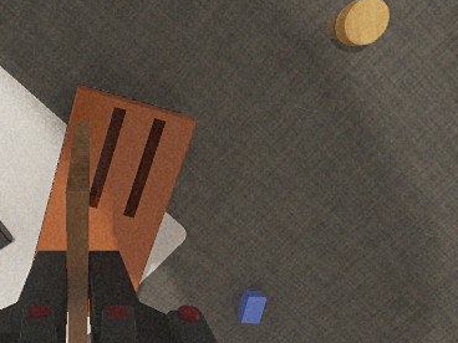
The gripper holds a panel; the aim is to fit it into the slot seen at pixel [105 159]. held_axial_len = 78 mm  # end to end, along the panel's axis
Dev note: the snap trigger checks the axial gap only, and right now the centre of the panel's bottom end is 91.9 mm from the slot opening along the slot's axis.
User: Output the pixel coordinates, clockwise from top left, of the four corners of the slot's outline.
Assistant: [114, 106], [126, 110], [97, 208], [85, 205]
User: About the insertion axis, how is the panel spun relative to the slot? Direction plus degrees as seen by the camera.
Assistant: CCW 15°
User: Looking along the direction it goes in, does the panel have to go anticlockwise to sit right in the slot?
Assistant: No
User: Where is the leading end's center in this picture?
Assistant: [82, 193]
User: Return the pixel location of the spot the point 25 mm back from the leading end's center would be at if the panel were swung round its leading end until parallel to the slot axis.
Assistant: [82, 210]
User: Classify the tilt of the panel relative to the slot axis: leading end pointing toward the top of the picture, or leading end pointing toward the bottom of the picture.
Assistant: up
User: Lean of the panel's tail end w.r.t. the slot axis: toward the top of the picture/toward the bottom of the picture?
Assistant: down
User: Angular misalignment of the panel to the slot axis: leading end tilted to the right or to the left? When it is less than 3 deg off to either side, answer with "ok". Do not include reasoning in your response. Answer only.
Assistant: ok
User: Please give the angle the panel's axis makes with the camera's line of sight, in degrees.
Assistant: 22
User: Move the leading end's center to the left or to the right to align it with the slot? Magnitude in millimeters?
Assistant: 14.9 mm right
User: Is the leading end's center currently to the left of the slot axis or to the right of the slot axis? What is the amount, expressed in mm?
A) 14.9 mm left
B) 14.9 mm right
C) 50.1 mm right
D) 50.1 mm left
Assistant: A
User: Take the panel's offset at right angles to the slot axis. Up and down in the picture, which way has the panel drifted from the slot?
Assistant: Up
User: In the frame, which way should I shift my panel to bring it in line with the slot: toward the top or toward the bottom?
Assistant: bottom
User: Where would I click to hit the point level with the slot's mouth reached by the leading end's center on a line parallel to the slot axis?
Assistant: [82, 155]
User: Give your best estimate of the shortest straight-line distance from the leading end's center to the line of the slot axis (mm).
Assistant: 15.2
